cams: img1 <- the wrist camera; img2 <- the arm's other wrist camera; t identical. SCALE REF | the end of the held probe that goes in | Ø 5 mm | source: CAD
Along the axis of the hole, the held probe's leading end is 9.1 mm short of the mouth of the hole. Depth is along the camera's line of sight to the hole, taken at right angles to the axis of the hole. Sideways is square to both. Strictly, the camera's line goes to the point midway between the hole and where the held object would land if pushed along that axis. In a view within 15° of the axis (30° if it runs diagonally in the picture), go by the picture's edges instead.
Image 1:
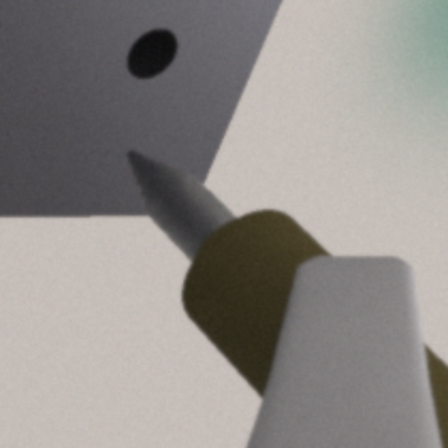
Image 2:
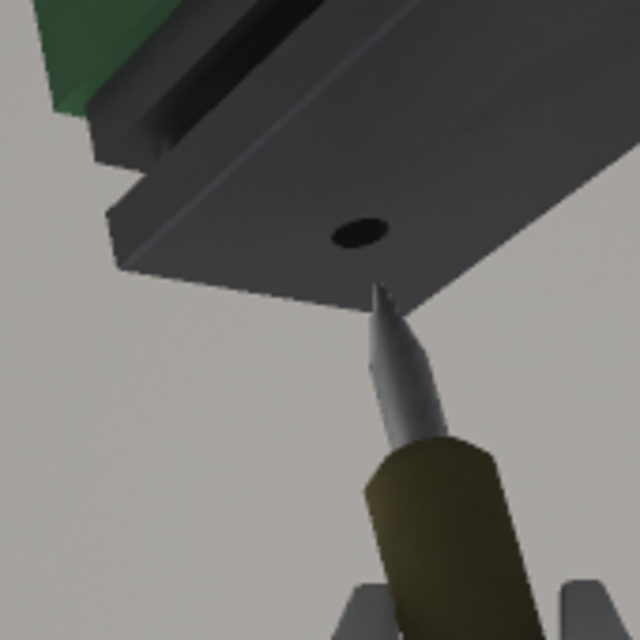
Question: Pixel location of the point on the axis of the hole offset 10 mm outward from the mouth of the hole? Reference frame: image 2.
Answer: [384, 332]
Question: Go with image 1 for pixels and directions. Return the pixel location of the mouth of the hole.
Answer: [152, 53]
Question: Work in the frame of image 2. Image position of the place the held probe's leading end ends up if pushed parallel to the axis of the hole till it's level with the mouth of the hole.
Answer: [354, 190]
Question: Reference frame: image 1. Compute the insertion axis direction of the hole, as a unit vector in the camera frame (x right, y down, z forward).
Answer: [-0.64, -0.46, 0.62]
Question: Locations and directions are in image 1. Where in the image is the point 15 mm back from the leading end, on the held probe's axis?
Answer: [223, 248]
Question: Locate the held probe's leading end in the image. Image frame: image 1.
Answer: [130, 153]
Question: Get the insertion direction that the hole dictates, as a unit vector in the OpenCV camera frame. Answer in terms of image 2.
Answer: [-0.23, -0.93, 0.29]
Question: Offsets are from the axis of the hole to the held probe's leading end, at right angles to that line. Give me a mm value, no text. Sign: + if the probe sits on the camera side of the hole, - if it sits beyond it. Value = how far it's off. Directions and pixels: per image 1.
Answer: 2.2
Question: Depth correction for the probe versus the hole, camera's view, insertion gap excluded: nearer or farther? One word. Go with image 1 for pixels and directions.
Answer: farther
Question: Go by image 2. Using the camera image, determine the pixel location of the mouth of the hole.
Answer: [360, 233]
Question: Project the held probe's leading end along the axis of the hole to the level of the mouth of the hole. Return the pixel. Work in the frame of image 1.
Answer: [79, 100]
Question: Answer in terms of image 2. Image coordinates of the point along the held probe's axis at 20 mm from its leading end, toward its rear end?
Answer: [435, 499]
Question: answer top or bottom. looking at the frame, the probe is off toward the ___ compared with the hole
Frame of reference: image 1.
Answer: bottom
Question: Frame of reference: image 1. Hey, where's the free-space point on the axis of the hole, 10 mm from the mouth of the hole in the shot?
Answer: [211, 108]
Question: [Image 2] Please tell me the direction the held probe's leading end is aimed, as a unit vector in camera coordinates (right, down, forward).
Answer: [-0.25, -0.92, 0.29]
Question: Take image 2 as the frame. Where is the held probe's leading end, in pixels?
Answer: [377, 284]
